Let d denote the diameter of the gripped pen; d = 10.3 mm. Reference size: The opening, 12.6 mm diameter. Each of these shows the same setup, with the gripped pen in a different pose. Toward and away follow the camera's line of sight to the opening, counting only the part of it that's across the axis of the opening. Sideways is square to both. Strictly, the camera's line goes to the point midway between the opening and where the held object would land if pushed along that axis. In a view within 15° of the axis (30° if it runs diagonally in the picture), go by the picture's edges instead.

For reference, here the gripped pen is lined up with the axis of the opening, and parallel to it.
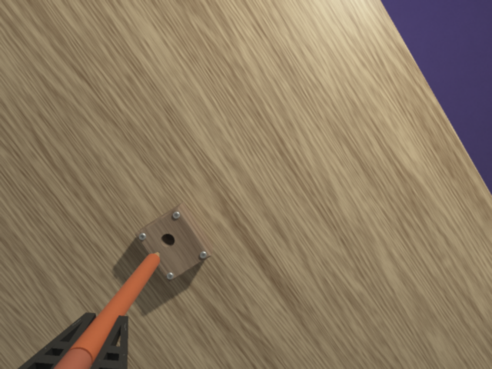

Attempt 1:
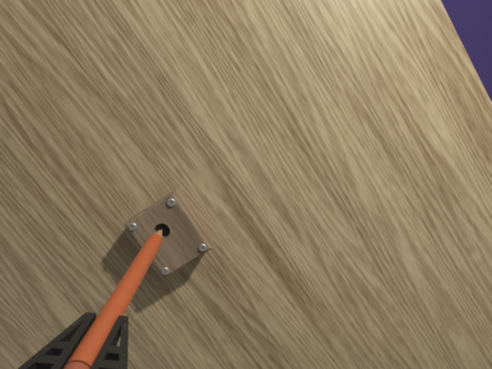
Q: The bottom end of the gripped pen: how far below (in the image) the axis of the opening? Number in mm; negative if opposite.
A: -2.1
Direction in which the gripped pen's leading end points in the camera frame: [-0.03, -0.29, 0.96]

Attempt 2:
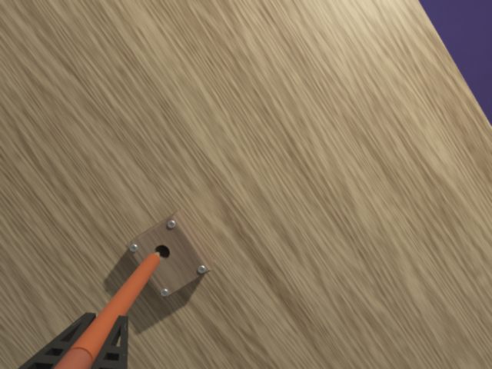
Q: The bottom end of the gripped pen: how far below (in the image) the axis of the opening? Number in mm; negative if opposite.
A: -1.0
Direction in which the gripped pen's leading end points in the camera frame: [-0.07, -0.09, 0.99]

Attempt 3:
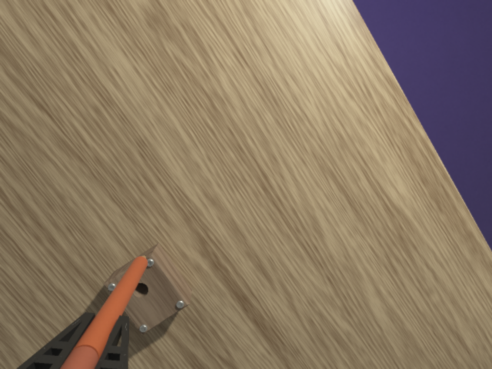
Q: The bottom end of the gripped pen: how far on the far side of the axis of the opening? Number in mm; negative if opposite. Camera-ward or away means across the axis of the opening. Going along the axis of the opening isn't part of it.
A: -30.0
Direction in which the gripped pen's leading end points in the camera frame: [-0.17, -0.07, 0.98]
